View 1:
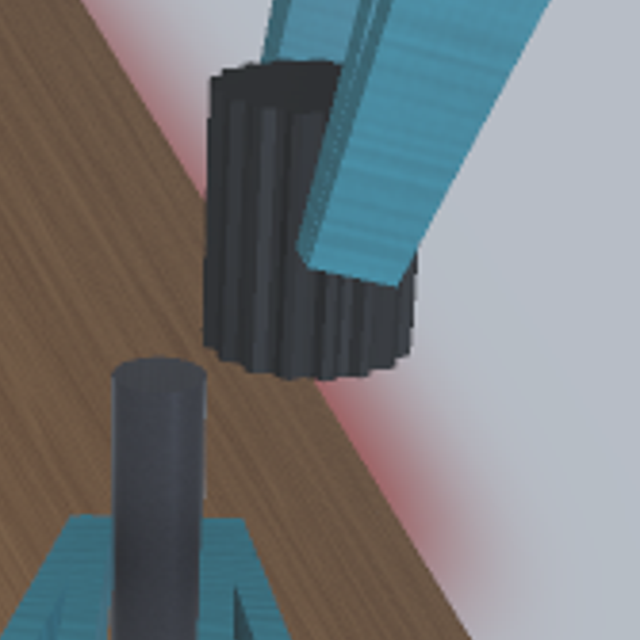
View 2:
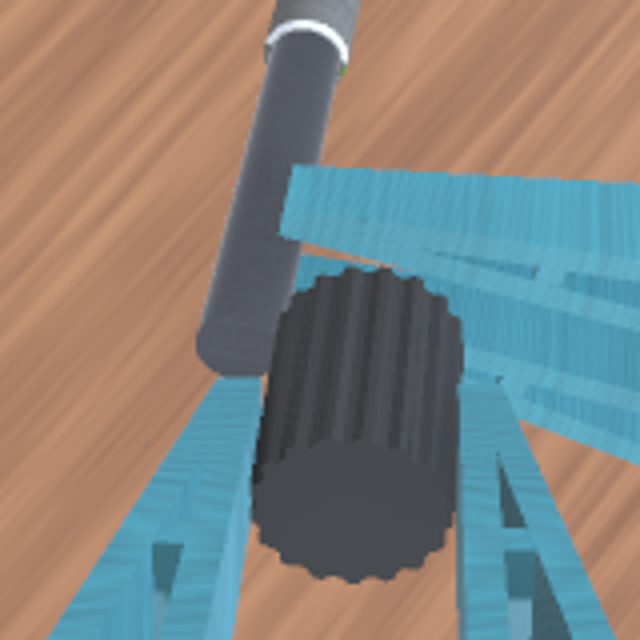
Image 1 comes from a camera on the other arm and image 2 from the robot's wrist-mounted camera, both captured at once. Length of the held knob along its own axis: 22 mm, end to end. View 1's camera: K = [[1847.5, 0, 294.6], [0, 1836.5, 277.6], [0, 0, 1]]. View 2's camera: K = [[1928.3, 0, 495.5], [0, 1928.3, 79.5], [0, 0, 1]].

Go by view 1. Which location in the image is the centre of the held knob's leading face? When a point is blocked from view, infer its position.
(306,339)
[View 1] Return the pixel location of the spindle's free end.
(159,374)
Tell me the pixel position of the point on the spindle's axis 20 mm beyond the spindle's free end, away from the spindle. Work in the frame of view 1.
(162,160)
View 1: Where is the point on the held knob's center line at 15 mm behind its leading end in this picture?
(315,165)
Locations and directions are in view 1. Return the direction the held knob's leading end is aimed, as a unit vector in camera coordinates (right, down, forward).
[-0.04, 0.93, 0.35]
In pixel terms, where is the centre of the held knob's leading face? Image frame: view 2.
(370,338)
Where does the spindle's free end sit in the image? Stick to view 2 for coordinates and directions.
(237,347)
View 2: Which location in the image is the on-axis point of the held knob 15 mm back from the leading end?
(356,455)
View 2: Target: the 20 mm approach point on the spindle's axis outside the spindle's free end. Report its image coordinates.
(203,497)
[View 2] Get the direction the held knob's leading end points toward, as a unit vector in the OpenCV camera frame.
[0.03, -0.56, 0.83]
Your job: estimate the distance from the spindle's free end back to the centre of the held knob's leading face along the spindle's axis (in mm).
8.4
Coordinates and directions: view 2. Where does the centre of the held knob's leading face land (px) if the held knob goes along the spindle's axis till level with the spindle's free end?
(379,280)
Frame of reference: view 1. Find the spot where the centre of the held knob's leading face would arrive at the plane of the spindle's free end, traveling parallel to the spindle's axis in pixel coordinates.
(303,431)
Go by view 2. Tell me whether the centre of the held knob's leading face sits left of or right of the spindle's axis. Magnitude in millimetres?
12.2 mm right
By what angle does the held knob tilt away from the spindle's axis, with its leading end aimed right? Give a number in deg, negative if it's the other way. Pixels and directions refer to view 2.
-1
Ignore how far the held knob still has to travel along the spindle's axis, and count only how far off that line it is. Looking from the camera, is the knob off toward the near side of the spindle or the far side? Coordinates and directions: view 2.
Near side
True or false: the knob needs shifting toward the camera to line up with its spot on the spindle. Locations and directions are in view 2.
False
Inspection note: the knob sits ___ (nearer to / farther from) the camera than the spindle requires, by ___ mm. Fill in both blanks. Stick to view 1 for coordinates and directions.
Nearer to, 11.6 mm
